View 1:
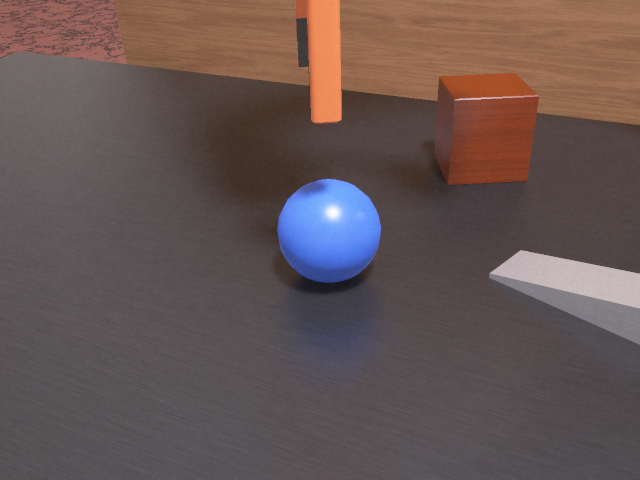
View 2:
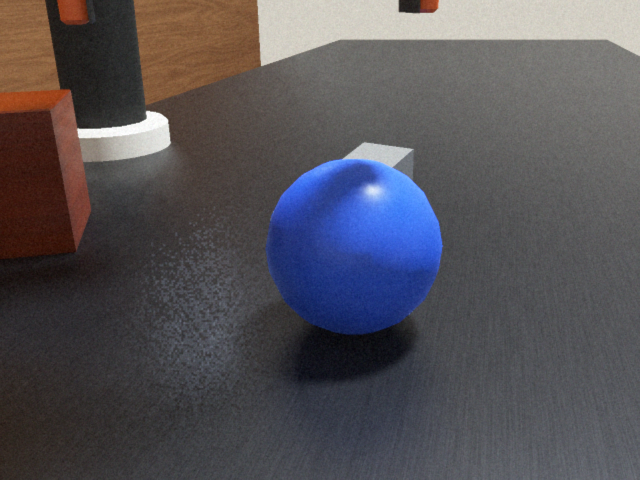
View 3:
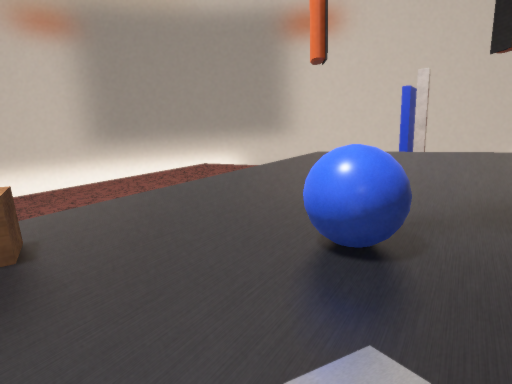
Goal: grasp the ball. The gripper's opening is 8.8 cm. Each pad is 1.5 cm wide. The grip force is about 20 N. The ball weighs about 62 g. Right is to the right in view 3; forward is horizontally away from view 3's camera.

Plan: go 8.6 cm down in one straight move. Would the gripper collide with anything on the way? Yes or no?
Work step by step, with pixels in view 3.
Path of the gripper's tip: [410, 56] to [401, 215]
Height above the table: 10.2 cm to 1.6 cm
After 5.1 cm, a finger hits the ball at [324, 156].
Answer: Yes
